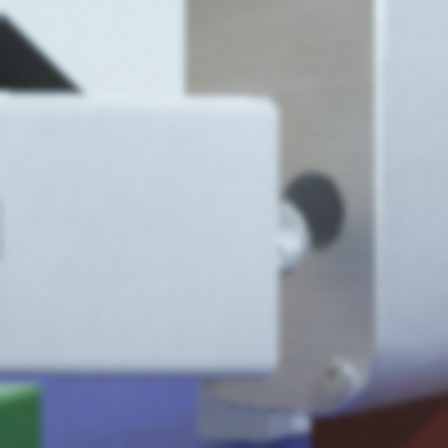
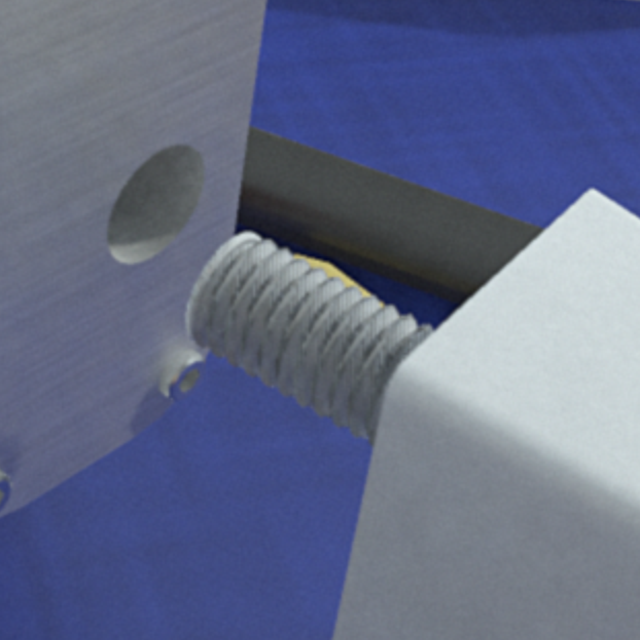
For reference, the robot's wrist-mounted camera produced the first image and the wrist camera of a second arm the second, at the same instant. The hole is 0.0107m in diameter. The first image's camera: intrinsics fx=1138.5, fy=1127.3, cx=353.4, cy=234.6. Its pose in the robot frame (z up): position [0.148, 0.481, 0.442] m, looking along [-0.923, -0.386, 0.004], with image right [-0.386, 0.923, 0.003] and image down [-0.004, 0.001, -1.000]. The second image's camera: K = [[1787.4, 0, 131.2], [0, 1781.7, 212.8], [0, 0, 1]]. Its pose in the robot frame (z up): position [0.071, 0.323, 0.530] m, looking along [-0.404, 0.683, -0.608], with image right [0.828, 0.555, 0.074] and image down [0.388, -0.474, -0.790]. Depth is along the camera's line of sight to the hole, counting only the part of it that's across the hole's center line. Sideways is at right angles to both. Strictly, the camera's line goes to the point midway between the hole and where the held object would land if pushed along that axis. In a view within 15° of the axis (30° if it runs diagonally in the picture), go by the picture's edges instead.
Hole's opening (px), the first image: (310, 212)
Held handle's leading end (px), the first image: (273, 239)
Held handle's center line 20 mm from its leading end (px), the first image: (173, 238)
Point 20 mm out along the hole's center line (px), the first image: (203, 208)
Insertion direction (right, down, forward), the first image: [0.58, 0.00, 0.82]
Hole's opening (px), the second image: (156, 204)
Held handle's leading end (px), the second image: (221, 286)
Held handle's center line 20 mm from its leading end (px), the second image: (442, 409)
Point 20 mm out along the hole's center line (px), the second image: (348, 336)
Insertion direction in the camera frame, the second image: [-0.69, -0.48, 0.54]
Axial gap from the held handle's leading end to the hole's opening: 8 mm
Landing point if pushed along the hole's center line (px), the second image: (154, 238)
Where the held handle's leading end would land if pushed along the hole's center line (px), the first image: (311, 239)
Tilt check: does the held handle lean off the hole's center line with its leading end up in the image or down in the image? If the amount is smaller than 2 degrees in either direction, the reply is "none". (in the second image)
Down
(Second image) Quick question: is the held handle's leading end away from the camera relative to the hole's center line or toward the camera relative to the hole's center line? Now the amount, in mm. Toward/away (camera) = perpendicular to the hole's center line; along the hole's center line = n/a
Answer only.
Away, 3 mm
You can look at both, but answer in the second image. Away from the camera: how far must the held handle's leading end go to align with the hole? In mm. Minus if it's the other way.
-3
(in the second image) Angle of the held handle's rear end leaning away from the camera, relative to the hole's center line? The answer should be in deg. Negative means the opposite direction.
5
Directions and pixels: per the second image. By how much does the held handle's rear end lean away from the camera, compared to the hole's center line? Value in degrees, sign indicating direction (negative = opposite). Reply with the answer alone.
5
